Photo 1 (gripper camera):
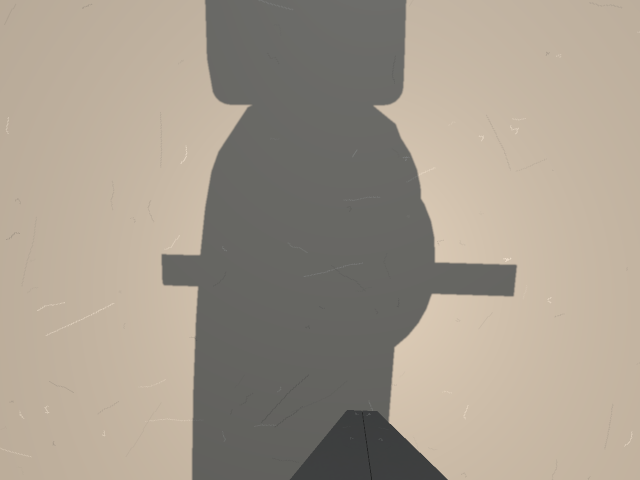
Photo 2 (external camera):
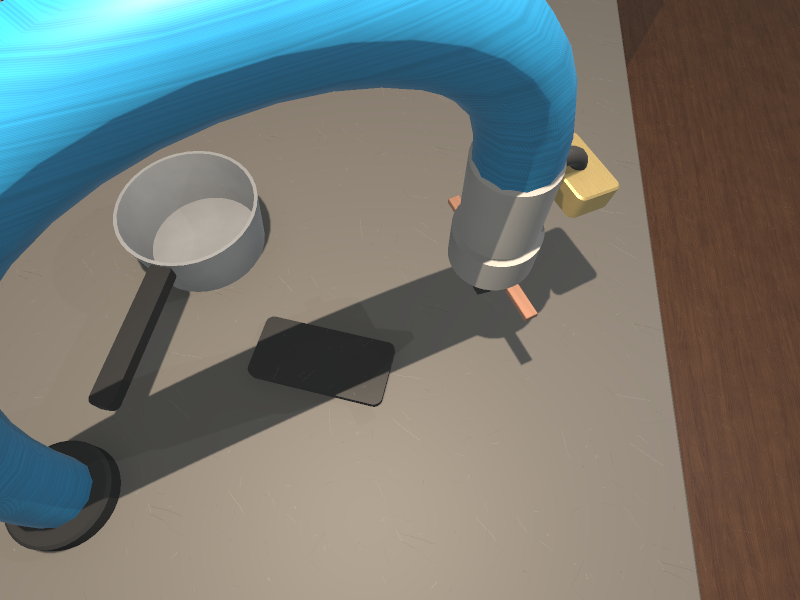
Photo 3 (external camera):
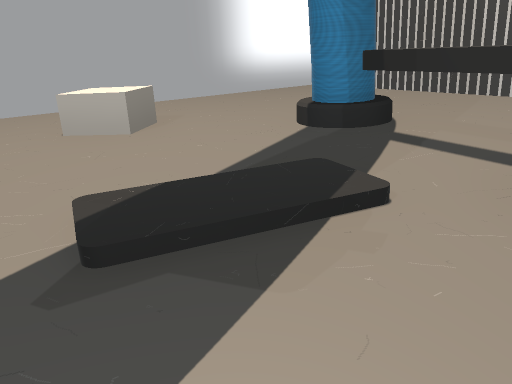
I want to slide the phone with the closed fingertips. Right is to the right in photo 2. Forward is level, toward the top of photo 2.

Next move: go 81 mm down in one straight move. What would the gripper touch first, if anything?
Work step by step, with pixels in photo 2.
Path of the gripper's tip: (480, 289) to (470, 325)
Height above the table: 64 mm to -17 mm
After 64 mm, a finger hits the table at (468, 320).
Answer: The table
